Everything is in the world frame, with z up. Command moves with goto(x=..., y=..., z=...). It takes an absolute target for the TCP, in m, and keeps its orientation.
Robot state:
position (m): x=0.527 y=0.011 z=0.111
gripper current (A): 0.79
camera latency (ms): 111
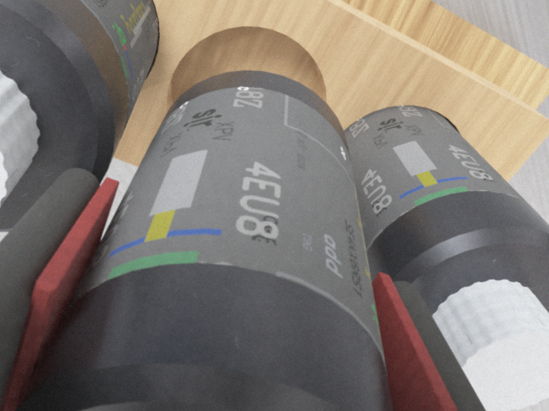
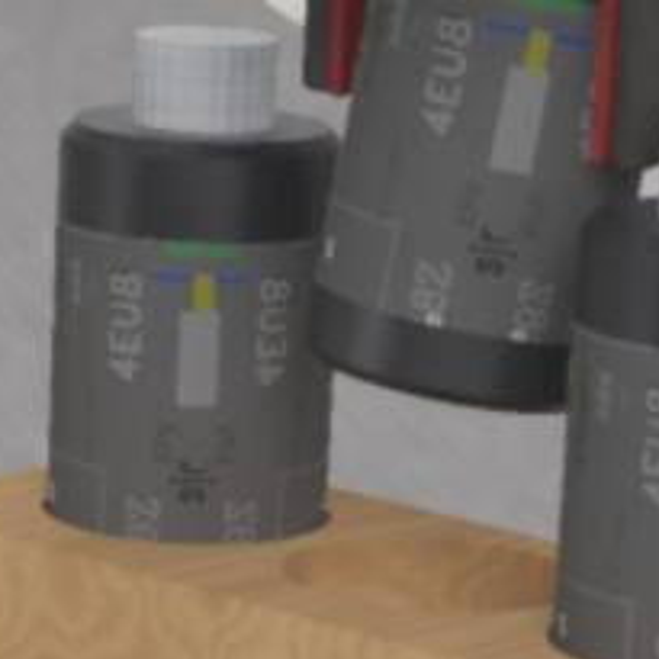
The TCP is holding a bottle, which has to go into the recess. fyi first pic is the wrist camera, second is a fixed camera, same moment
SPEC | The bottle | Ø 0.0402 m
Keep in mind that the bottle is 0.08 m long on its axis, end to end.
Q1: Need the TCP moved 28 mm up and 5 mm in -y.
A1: goto(x=0.527, y=0.006, z=0.139)
